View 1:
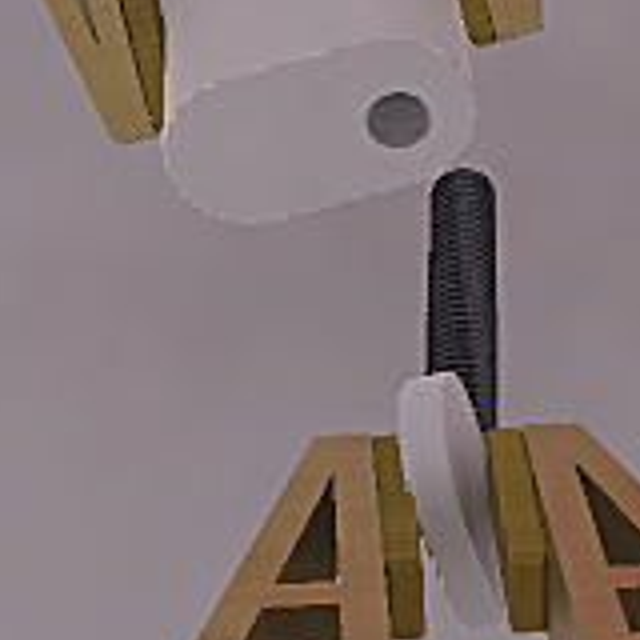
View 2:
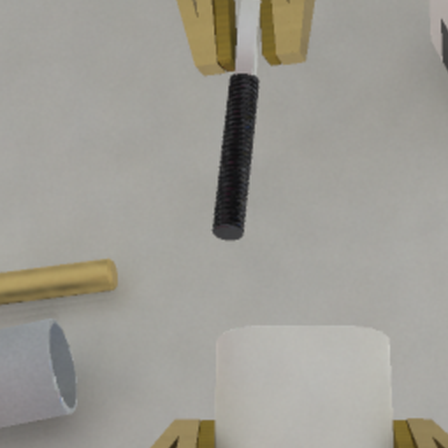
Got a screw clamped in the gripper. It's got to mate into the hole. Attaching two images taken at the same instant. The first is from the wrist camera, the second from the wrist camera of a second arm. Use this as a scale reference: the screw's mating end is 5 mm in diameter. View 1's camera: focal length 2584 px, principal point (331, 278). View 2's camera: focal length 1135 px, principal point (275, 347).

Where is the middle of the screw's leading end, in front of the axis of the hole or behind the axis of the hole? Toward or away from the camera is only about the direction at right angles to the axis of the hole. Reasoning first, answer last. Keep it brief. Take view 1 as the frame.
View 1: leading end at (463, 193), hole at (398, 120)
View 2: leading end at (227, 234), hole at (259, 343)
Let g be the gap along the axis, d the offset away from view 1's camera, and s the offset to the right in view 1
s ≈ 4.3 mm
In view 1 it looks 5.9 mm out along the axis: 0.53 g + 0.85 d - 0.02 s = 5.9
In view 2 it looks 16.7 mm out along the axis: 0.94 g - 0.33 d - 0.06 s = 16.7
Solving: g = 16.8 mm, d = -3.5 mm
Answer: in front
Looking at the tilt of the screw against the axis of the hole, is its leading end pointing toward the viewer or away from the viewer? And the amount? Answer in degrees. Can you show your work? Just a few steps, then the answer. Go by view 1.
If it were straight, the screw would be seen about 34° from end-on
It's seen about 36° from end-on
Its tail end leans 36 - 34 = 2° away from the viewer, so its leading end points toward the viewer
Answer: toward, 2 degrees
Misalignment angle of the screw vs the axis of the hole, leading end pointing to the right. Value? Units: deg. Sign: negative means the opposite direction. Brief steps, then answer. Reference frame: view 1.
Leading end at (463, 193)
30 mm back along its center line: (460, 464)
If it were straight, that would be at (497, 449)
The difference has a component of 38.4 px to the left
At about 15.37 px/mm, that's 38.4 / 15.37 = 2.5 mm
Its tail end leans asin(2.5 / 30) = 5° that way, so its leading end points to the right
Answer: 5
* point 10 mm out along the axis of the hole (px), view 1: (405, 189)
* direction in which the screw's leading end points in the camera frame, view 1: [0.05, -0.62, 0.79]
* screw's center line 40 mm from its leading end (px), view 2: (251, 17)
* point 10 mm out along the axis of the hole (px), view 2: (259, 282)
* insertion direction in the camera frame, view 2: [0.01, 0.94, -0.33]
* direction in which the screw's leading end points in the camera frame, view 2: [-0.08, 0.93, -0.35]
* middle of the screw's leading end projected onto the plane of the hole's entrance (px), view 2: (226, 337)
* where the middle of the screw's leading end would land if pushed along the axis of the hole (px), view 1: (447, 76)
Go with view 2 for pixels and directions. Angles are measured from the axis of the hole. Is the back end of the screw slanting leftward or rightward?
It slants rightward.
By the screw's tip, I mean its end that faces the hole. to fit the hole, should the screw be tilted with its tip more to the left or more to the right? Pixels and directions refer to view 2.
right
